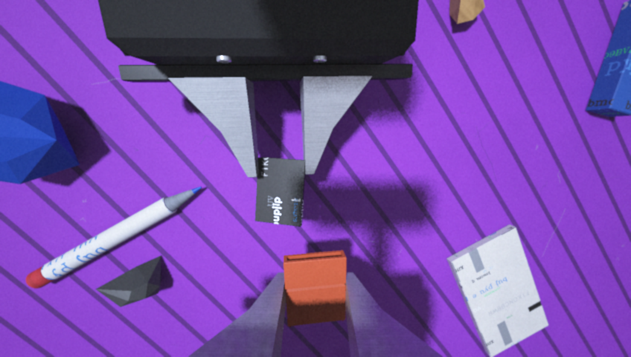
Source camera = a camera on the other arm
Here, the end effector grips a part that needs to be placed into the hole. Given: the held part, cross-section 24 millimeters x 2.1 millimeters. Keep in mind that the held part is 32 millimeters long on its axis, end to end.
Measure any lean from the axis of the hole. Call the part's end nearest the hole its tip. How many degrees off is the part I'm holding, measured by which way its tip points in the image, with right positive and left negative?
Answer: -6°
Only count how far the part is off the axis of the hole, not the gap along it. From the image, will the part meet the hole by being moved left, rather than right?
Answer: No
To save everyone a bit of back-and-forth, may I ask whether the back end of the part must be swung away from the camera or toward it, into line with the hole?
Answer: Toward
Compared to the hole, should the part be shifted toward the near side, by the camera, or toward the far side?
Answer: Toward the near side, 13.7 mm.
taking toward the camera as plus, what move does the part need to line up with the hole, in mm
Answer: +13.7 mm
